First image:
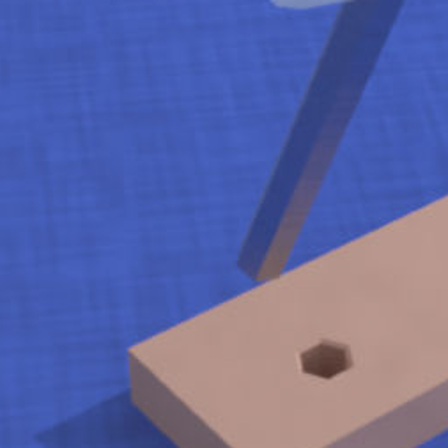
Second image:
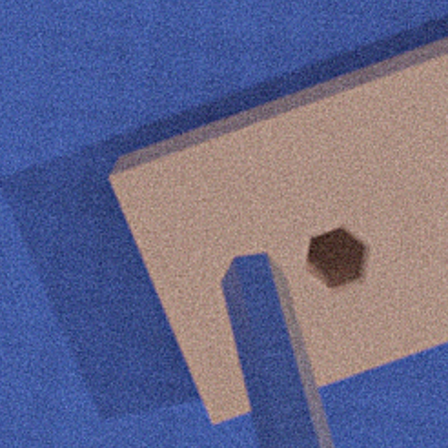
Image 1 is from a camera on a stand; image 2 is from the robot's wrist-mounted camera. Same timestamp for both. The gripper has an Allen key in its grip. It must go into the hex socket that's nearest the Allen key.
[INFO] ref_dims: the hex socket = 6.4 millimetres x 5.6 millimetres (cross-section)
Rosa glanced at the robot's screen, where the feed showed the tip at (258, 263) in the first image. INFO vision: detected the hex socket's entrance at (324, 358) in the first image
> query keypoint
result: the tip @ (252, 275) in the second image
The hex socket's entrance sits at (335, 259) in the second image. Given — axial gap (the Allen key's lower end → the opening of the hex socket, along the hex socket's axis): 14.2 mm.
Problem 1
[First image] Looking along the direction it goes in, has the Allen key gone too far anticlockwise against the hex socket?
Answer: No

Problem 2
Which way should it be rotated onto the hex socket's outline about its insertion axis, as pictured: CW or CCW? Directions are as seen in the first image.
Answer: CCW

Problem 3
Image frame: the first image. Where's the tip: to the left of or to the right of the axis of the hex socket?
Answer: Left

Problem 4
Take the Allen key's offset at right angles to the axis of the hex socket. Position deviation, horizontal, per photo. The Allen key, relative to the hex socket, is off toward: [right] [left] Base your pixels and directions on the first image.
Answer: Left

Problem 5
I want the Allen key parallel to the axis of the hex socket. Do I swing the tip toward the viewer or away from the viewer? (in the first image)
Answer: Toward

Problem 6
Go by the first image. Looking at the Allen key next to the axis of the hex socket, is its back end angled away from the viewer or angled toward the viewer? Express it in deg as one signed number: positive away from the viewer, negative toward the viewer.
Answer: -13

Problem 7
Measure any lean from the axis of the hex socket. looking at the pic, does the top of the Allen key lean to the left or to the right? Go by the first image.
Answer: right

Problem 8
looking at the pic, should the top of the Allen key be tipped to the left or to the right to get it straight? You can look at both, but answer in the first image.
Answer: left

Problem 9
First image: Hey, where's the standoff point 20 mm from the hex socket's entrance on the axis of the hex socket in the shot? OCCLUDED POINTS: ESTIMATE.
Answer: (326, 226)

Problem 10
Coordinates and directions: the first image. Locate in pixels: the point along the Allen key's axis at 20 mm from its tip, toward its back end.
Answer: (306, 152)

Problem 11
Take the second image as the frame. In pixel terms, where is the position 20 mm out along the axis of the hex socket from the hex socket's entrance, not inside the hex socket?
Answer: (330, 320)

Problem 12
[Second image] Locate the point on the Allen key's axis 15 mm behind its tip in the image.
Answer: (276, 369)

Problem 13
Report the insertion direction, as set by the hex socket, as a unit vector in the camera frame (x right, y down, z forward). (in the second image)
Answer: [-0.03, -0.28, 0.96]

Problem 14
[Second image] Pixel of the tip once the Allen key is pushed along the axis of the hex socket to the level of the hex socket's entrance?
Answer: (261, 235)

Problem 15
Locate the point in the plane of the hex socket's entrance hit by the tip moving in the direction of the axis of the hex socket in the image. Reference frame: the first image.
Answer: (260, 356)

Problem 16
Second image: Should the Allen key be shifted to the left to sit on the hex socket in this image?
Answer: No

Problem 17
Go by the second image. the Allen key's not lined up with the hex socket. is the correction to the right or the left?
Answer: to the right

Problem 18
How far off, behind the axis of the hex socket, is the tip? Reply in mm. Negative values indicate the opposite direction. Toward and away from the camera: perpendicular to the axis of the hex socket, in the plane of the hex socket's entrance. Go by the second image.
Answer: -1.3

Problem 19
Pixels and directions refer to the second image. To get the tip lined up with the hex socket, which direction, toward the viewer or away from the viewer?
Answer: Away
